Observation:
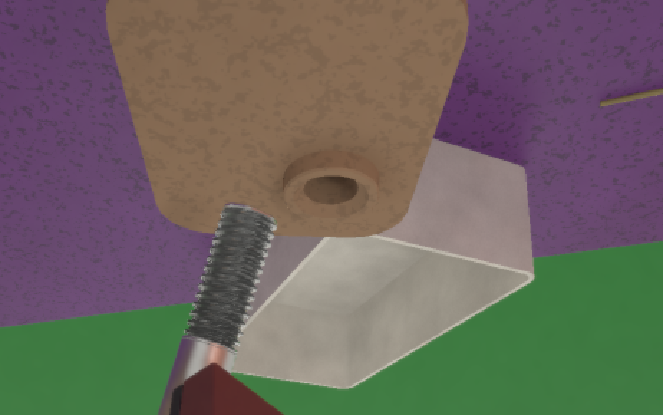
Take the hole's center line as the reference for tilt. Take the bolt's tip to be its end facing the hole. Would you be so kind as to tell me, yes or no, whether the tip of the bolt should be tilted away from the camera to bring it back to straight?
Yes

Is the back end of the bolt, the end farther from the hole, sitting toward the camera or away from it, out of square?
Away from it

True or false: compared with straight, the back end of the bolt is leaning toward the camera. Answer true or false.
false

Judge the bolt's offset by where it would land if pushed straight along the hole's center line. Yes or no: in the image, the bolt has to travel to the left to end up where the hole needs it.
No

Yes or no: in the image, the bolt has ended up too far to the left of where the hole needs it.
Yes

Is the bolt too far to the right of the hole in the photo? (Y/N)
N

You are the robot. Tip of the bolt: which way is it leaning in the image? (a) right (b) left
a

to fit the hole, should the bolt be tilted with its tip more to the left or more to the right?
left

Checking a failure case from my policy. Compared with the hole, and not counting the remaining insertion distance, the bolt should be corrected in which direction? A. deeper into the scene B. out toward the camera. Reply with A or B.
A

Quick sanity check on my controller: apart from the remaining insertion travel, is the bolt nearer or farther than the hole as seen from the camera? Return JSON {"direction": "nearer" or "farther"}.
{"direction": "nearer"}

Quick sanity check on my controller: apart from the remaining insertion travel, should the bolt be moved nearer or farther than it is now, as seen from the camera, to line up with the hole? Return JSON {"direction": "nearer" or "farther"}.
{"direction": "farther"}
